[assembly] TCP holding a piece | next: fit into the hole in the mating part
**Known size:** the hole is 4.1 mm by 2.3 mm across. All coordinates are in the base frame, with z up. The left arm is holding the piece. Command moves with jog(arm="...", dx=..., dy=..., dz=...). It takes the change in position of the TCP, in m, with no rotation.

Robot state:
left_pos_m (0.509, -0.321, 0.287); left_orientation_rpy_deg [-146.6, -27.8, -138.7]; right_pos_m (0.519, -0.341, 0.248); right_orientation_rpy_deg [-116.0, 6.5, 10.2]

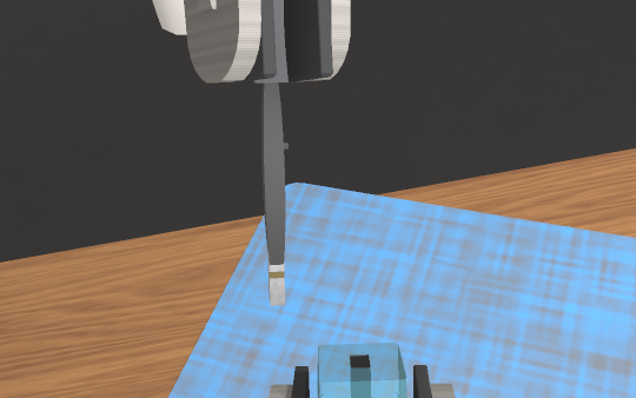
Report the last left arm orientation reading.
[-146.6, -27.8, -138.7]
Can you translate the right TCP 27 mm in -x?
jog(arm="right", dx=-0.027, dy=0.000, dz=0.000)
